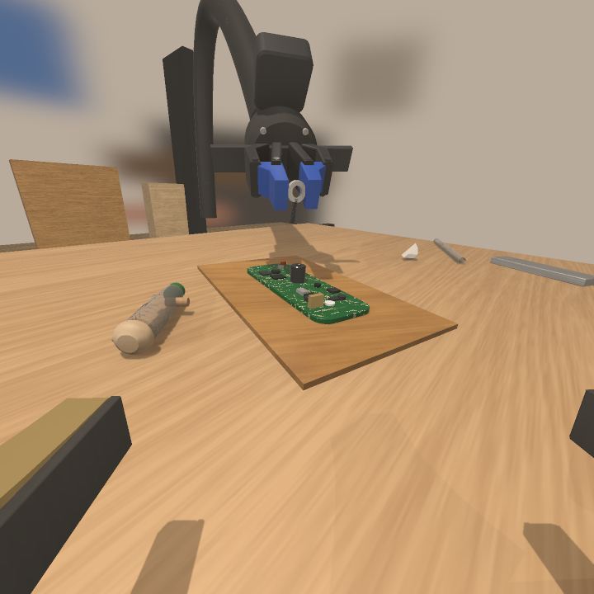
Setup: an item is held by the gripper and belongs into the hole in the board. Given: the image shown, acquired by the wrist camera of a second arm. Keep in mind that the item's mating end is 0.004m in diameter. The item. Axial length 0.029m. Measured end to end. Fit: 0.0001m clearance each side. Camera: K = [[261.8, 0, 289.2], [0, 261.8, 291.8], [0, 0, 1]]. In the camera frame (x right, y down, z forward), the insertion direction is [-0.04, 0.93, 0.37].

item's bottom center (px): (292, 223)
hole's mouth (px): (298, 265)
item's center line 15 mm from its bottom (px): (295, 201)
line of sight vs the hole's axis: 74.5°
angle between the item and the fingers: 64.1°
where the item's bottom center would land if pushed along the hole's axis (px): (290, 263)
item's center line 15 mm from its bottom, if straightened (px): (293, 201)

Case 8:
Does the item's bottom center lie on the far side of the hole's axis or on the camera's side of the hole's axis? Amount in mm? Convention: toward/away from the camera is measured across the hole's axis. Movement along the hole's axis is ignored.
Can't tell exactly from this view: somewhere between 4.0 mm to the camera's side and 9.0 mm to the far side. A closer look or another angle would help.

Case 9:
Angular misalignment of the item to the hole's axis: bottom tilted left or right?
left

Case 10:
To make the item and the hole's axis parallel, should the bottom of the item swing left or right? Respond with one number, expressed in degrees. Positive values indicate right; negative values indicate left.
5.4

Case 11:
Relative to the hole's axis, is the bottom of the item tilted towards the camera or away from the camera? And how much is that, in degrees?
1.1° towards

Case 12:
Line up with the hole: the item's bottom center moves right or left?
right

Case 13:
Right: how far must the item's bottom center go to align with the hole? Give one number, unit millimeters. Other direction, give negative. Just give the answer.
6.0
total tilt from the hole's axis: 5.5°
